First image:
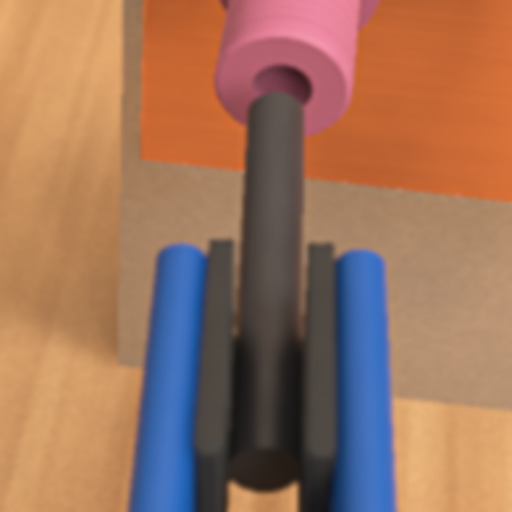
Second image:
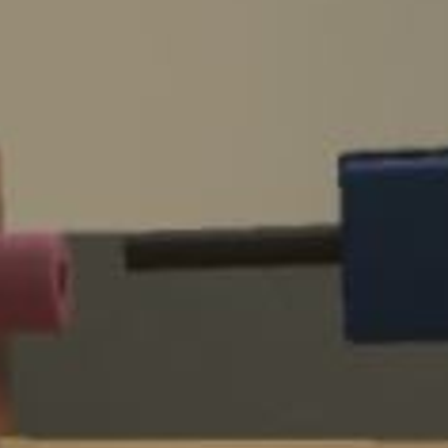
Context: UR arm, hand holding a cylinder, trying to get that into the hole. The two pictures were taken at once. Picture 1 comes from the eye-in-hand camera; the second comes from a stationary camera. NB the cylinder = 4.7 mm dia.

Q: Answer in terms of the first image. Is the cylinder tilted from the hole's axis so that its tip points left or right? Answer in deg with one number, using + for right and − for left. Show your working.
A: Tip at (275, 114)
30 mm back along its center line: (266, 407)
If it were straight, that would be at (233, 405)
The difference has a component of 32.1 px right
At about 15.1 px/mm, that's 32.1 / 15.1 = 2.1 mm
Its tail end leans asin(2.1 / 30) = 4° that way, so its tip points left
Final answer: -4
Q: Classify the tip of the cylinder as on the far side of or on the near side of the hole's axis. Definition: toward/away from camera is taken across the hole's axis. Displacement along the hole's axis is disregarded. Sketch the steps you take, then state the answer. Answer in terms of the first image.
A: The first image: tip at (275, 114), hole at (282, 88)
The second image: tip at (126, 251), hole at (62, 281)
Let g be the gap along the axis, d the offset away from the first image's camera, and s the offset to the right in the first image
s ≈ -0.2 mm
In the first image it looks 2.2 mm out along the axis: 0.63 g + 0.77 d = 2.2
In the second image it looks 7.4 mm out along the axis: 0.98 g + 0.02 d + 0.19 s = 7.4
Solving: g = 7.7 mm, d = -3.4 mm
Final answer: near side
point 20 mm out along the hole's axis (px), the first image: (259, 252)
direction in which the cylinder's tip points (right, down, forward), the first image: [0.00, -0.62, 0.78]
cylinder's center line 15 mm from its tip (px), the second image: (258, 247)
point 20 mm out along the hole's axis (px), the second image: (235, 278)
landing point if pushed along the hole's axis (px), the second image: (61, 253)
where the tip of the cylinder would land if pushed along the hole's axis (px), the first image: (284, 57)
